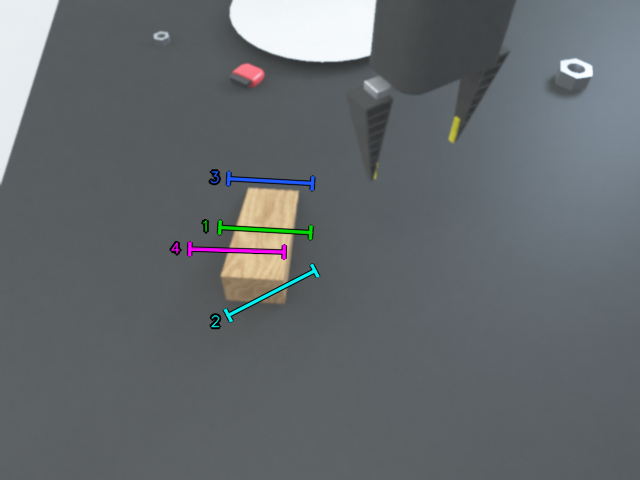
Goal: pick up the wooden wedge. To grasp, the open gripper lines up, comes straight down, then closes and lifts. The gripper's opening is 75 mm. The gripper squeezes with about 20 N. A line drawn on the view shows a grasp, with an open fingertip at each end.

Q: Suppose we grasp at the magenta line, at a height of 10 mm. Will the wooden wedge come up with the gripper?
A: No.
